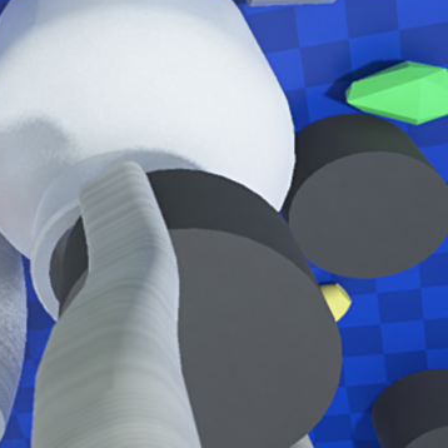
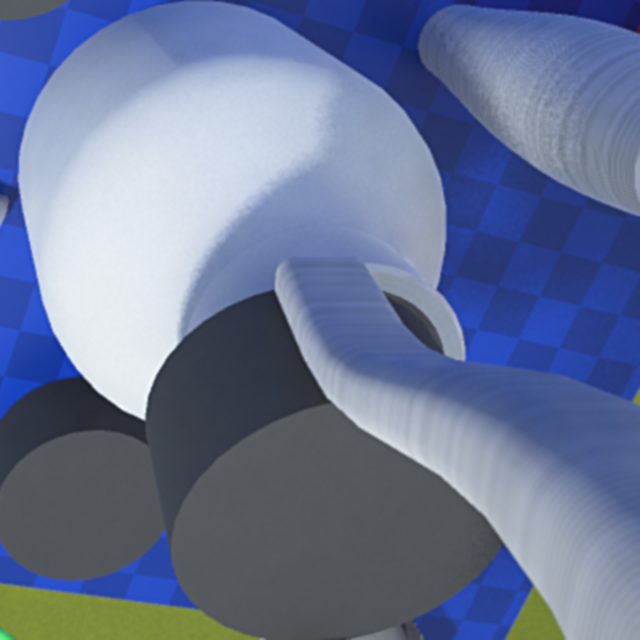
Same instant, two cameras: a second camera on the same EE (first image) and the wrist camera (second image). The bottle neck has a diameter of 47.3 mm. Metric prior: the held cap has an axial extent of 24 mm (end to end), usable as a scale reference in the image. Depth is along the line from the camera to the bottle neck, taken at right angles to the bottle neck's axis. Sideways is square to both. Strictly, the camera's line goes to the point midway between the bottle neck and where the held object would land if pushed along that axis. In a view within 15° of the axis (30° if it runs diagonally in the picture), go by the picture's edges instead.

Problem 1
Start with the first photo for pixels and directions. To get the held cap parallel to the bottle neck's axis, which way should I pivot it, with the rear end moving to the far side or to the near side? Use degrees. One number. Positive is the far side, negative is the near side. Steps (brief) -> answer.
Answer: Leading end at (180, 276)
20 mm back along its center line: (192, 341)
If it were straight, that would be at (193, 354)
The difference has a component of 12.3 px to the near side
At about 4.07 px/mm, that's 12.3 / 4.07 = 3.0 mm
Its rear end leans asin(3.0 / 20) = 9° that way, so its leading end points to the far side
So: 9
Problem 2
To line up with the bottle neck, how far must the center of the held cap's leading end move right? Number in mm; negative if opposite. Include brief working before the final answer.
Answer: Leading end at (180, 276), bottle neck at (135, 276)
Gap along the axis ≈ 3.9 mm
Pushed straight on, it lands at (177, 263)
Its miss has a component of 43.8 px right
Scale that way ≈ 4.59 px/mm
Offset = 43.8 / 4.59 = 9.5 mm
So: -9.5
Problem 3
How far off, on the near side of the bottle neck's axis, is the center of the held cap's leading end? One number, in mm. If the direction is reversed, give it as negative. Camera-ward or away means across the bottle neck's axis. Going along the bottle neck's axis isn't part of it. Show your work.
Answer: The first photo: leading end at (180, 276), bottle neck at (135, 276)
The second photo: leading end at (294, 404), bottle neck at (340, 388)
Let g be the gap along the axis, d the offset away from the first photo's camera, and s the offset to the right in the first photo
s ≈ 9.6 mm
In the first photo it looks 0.1 mm out along the axis: 0.68 g + 0.73 d - 0.03 s = 0.1
In the second photo it looks -1.8 mm out along the axis: 0.69 g - 0.4 d - 0.6 s = -1.8
Solving: g = 3.9 mm, d = -3.1 mm
So: 3.1
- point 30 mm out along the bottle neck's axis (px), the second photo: (433, 522)
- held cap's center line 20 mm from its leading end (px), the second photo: (336, 508)
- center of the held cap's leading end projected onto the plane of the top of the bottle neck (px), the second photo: (285, 389)
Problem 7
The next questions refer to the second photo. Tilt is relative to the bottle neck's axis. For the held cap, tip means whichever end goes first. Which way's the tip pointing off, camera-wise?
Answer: Toward the camera.
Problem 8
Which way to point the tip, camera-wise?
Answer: Away from the camera.
